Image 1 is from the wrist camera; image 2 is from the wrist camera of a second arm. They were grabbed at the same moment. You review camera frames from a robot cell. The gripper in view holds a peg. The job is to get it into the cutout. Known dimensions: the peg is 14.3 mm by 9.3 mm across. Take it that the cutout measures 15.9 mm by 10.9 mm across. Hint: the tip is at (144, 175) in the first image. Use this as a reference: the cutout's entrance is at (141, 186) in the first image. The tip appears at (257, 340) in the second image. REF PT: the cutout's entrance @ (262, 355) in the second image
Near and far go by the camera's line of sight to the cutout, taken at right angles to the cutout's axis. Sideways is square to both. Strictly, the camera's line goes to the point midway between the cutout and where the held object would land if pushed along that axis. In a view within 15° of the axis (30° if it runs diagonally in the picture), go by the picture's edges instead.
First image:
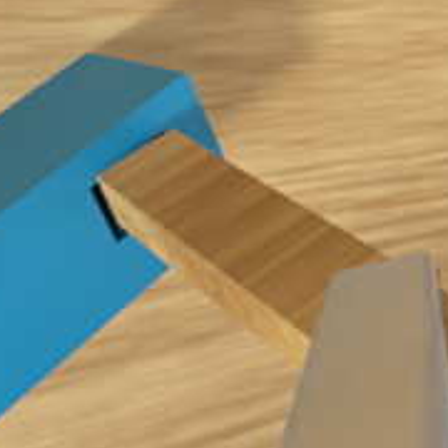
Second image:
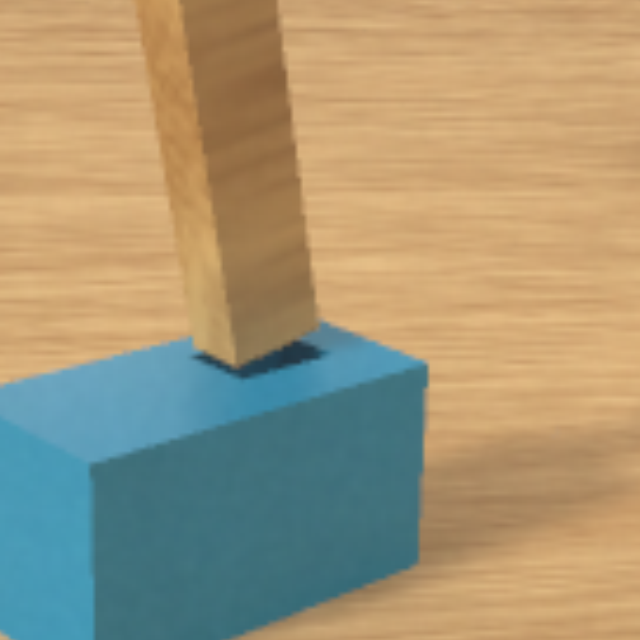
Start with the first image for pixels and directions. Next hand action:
Swing the peg's back end 8 degrees up in the image and 7 degrees farther from the camera, pivoting on its tip. Move the peg 2 mm down in the image and 1 mm farther from the camera. Then guide it straight in.
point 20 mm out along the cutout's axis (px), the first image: (216, 211)
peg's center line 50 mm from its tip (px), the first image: (309, 290)
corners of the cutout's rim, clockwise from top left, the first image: (89, 188), (164, 129), (189, 183), (117, 243)
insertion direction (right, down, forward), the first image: [-0.67, -0.05, 0.74]
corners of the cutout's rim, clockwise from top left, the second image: (189, 356), (280, 332), (333, 354), (242, 379)
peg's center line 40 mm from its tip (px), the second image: (214, 57)
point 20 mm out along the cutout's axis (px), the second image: (264, 212)
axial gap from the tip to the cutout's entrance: 1 mm
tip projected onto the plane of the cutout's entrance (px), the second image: (257, 350)
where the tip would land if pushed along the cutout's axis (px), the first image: (139, 173)

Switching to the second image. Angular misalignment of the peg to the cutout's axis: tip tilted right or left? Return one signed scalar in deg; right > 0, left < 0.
8

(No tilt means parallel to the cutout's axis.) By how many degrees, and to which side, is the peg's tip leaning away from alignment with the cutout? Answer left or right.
8 degrees, right
